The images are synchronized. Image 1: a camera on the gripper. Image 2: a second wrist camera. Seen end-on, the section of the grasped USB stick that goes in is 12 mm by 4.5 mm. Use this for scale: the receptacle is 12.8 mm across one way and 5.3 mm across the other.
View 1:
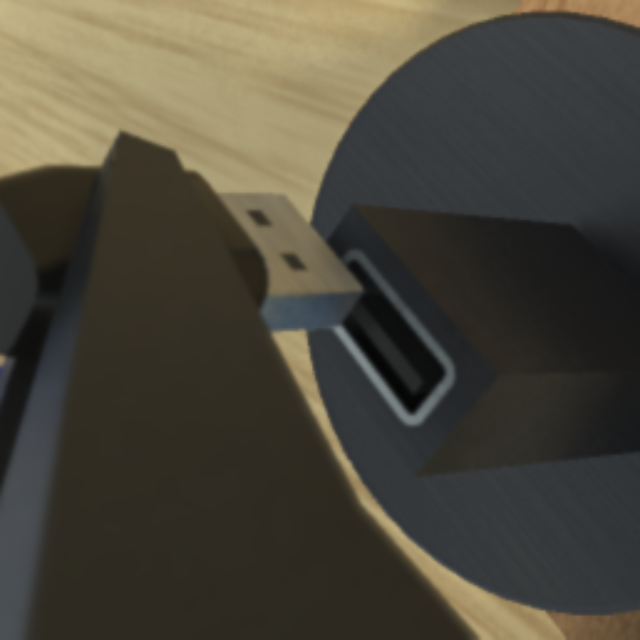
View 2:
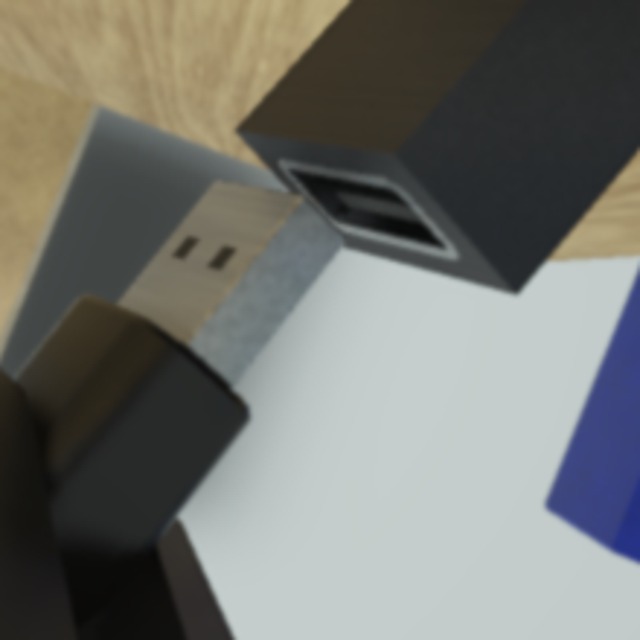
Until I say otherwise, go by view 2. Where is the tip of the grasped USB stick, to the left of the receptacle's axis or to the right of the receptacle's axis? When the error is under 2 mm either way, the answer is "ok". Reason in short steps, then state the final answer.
Tip at (279, 207), receptacle at (363, 206)
Gap along the axis ≈ 1.4 mm
Pushed straight in, it lands at (293, 191)
Its miss has a component of 62.7 px to the left
Scale that way ≈ 16.12 px/mm
Offset = 62.7 / 16.12 = 3.9 mm
So: left

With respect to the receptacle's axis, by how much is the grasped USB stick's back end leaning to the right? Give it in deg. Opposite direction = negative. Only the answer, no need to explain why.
3

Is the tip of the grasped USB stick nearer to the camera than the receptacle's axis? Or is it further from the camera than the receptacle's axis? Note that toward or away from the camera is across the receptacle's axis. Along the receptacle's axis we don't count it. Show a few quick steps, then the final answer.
View 2: tip at (279, 207), receptacle at (363, 206)
View 1: tip at (311, 258), receptacle at (382, 334)
Let g be the gap along the axis, d the offset away from view 2's camera, and s the offset to the right in view 2
s ≈ -3.9 mm
In view 2 it looks 3.5 mm out along the axis: 0.96 g + 0.28 d + 0.01 s = 3.5
In view 1 it looks 5.5 mm out along the axis: 0.64 g + 0.72 d + 0.26 s = 5.5
Solving: g = 1.4 mm, d = 7.8 mm
So: further

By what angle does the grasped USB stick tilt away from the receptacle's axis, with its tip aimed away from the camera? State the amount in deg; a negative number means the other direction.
1

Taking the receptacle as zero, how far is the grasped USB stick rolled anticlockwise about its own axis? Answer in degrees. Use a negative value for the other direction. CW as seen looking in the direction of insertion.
0

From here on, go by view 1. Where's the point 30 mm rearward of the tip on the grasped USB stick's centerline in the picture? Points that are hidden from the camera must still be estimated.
(16, 265)

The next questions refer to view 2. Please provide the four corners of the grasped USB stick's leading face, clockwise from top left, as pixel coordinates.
(215, 178), (304, 192), (350, 239), (258, 219)

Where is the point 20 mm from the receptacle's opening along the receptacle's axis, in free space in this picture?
(143, 460)

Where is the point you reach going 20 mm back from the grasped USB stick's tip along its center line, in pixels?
(89, 448)

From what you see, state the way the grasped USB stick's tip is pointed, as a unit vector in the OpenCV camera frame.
[0.63, -0.77, 0.14]

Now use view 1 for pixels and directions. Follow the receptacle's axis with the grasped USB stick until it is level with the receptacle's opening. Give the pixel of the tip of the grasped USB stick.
(322, 259)
